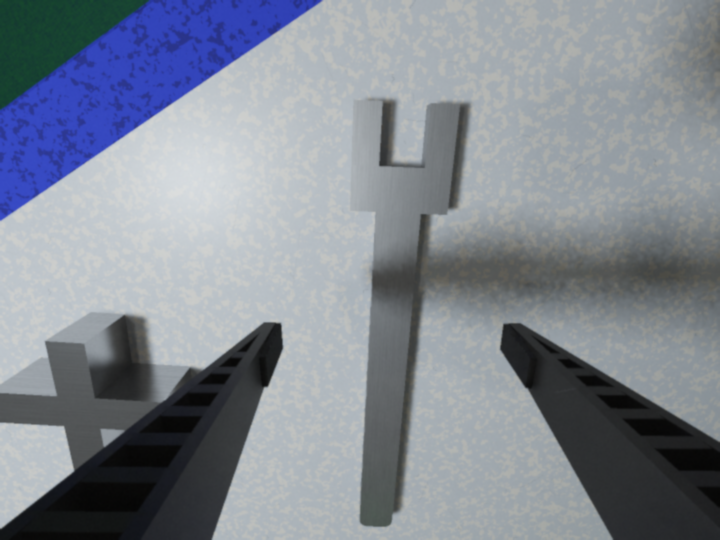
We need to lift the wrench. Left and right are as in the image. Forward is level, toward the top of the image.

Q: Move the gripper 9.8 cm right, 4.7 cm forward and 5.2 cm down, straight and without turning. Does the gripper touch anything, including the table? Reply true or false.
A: false
